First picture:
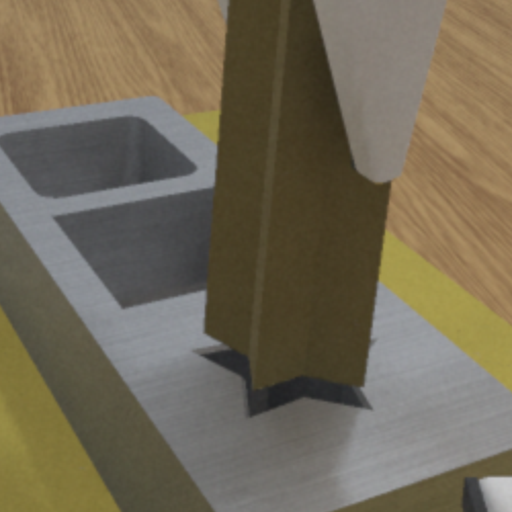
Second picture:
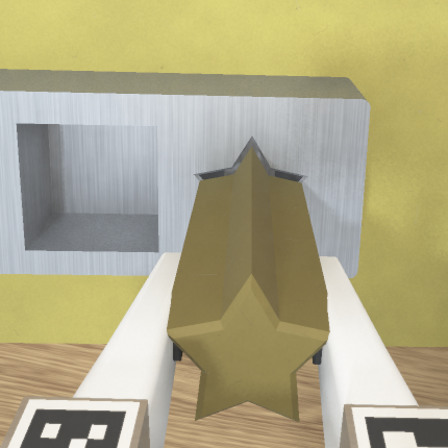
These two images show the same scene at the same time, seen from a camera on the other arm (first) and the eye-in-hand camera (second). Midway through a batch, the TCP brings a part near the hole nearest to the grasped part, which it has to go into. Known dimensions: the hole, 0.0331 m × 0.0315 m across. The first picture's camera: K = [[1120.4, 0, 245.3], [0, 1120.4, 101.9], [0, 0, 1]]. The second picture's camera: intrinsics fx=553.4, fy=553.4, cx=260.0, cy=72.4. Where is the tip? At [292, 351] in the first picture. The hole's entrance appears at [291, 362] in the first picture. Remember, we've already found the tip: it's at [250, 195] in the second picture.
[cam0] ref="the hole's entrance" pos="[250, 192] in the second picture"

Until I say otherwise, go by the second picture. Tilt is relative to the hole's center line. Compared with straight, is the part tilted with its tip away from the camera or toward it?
It's tilted with its tip away from the camera.
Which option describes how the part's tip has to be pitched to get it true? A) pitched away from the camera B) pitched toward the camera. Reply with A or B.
B
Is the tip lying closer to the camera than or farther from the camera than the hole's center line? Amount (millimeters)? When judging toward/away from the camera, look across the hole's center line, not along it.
0 mm
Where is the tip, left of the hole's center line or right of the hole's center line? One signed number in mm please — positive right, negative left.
0
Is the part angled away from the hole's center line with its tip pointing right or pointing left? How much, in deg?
1 deg right
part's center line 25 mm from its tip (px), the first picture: [305, 227]
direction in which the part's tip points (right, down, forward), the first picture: [-0.08, 0.94, 0.33]
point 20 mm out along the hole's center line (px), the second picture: [251, 223]
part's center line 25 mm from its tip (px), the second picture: [250, 232]
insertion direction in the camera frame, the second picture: [-0.02, -0.22, 0.98]
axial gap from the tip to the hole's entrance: 2 mm
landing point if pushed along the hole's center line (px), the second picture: [250, 192]
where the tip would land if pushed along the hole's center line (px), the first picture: [291, 362]
